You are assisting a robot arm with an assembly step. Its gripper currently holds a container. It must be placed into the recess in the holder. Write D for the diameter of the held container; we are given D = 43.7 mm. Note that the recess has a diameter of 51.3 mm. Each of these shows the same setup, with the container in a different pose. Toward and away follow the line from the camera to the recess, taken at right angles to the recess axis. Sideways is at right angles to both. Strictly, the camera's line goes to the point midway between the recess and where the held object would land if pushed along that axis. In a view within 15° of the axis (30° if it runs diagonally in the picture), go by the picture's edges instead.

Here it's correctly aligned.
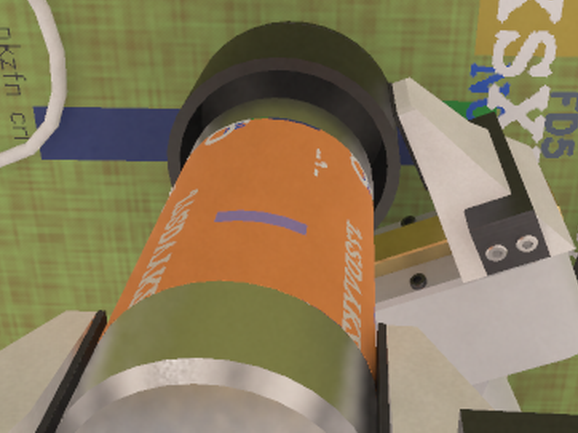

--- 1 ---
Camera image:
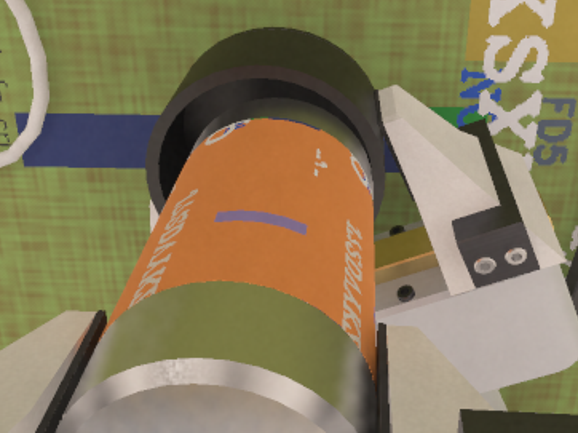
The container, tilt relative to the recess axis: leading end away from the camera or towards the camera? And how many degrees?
0°
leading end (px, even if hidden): (280, 178)
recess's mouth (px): (264, 177)
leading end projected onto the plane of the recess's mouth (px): (280, 178)
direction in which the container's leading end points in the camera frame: [0.04, -0.33, 0.94]
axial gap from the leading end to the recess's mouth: 0 mm

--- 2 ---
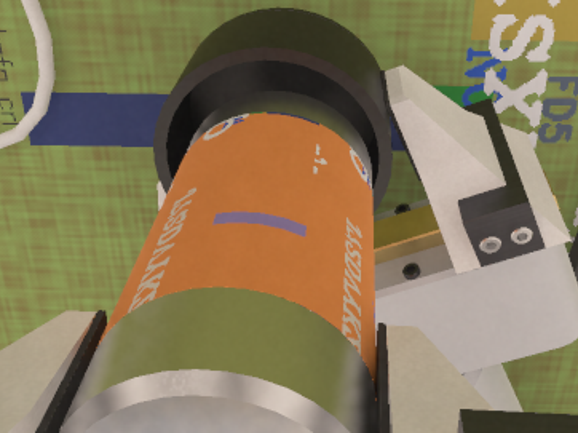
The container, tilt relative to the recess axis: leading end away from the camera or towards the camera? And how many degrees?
0°
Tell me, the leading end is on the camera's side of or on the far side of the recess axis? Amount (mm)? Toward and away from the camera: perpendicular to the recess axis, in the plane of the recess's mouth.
far side, 1 mm
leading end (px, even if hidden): (279, 170)
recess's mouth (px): (272, 158)
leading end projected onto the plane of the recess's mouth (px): (281, 165)
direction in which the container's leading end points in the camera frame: [0.04, -0.37, 0.93]
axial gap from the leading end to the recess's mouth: 2 mm

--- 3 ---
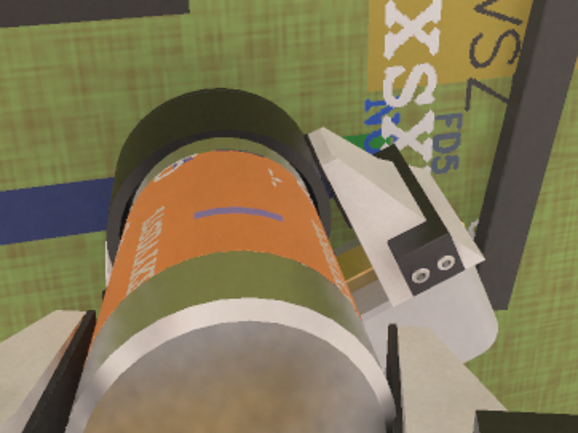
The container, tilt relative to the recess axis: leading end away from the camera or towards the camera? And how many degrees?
away, 11°
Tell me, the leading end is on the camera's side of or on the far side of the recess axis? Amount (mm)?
camera's side, 9 mm
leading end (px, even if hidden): (222, 223)
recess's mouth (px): (222, 231)
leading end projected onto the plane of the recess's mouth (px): (220, 202)
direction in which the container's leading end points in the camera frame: [-0.17, -0.14, 0.98]
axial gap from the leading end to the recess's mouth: 10 mm

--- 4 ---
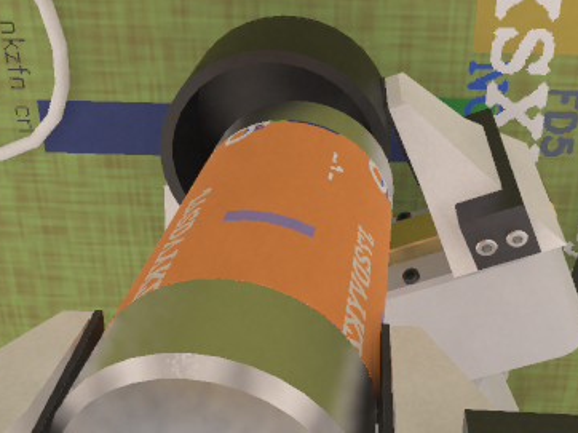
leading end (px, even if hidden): (301, 182)
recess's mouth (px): (273, 159)
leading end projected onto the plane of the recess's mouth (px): (305, 166)
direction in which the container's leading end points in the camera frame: [0.12, -0.32, 0.94]
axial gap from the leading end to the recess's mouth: 8 mm

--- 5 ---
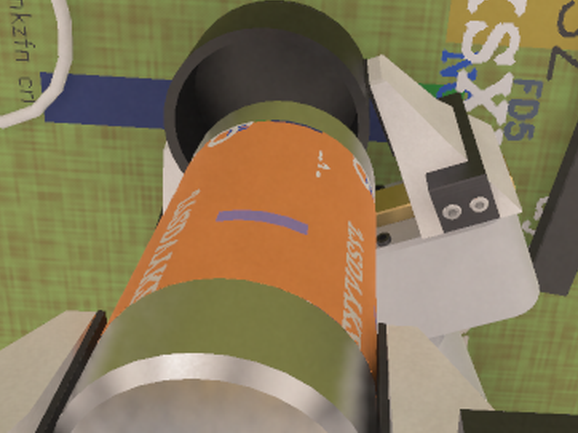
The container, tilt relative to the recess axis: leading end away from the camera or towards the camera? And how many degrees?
0°
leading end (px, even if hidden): (283, 182)
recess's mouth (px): (266, 126)
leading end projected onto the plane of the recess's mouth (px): (295, 129)
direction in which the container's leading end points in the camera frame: [0.05, -0.32, 0.95]
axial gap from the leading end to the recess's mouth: 29 mm

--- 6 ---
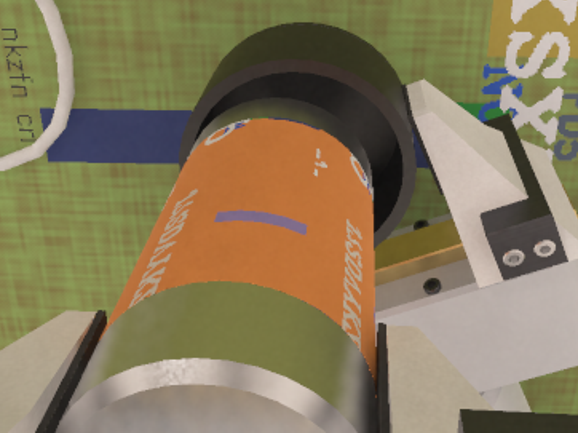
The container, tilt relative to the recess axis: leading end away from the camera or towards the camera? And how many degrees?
0°
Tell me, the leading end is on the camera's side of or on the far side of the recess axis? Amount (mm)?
far side, 1 mm
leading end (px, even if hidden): (280, 178)
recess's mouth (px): (297, 170)
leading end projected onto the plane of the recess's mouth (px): (281, 172)
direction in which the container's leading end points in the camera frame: [0.04, -0.34, 0.94]
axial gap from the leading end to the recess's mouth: 3 mm

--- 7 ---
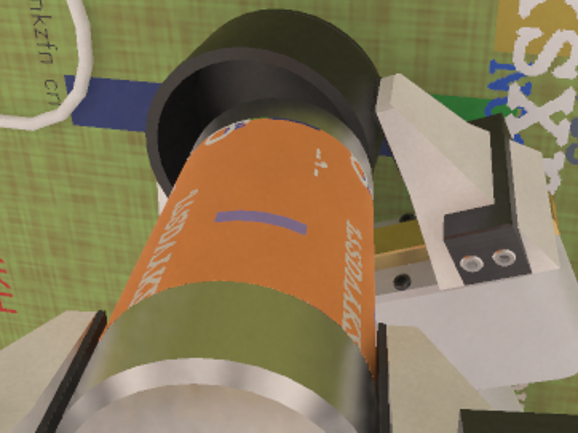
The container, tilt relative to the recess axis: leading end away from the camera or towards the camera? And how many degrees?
away, 7°
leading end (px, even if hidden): (280, 178)
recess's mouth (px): (254, 156)
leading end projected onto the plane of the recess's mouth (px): (285, 169)
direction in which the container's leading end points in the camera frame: [0.04, -0.33, 0.94]
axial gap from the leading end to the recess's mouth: 4 mm
